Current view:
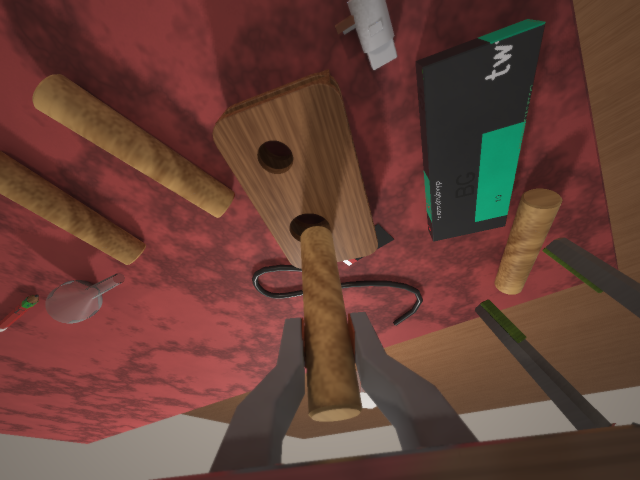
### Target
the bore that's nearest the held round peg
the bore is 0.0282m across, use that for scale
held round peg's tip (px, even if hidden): [316, 237]
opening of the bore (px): [309, 229]
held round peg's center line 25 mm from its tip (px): [319, 264]
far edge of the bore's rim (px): [309, 243]
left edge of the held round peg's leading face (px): [302, 237]
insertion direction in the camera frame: [0.01, -0.70, 0.72]
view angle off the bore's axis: 42 deg
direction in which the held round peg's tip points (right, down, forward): [-0.09, -0.70, 0.71]
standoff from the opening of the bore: 1.1 mm
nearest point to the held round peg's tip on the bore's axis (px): [309, 230]

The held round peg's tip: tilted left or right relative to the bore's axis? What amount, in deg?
6 deg left

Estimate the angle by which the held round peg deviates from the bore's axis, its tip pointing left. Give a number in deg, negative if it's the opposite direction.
6

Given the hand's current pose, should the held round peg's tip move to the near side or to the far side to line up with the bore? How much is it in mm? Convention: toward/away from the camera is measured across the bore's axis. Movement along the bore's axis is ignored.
6.0 mm to the near side

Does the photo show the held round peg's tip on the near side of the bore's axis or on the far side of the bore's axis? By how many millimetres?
6.0 mm to the far side
